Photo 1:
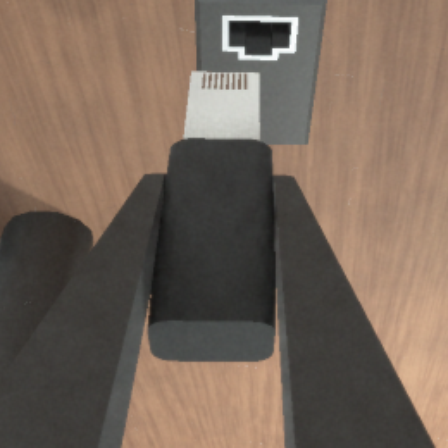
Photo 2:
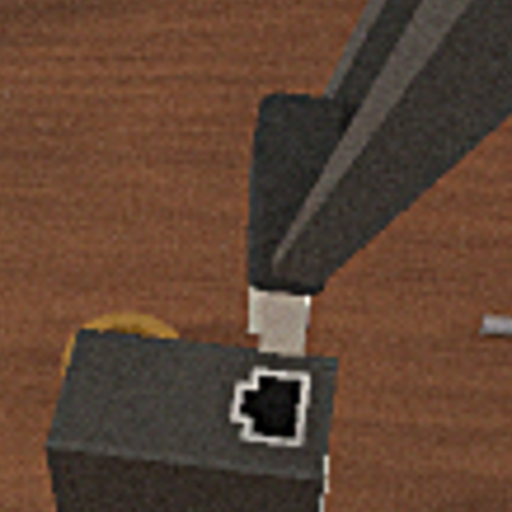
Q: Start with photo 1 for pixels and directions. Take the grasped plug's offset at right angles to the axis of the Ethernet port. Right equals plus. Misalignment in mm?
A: -6.0 mm
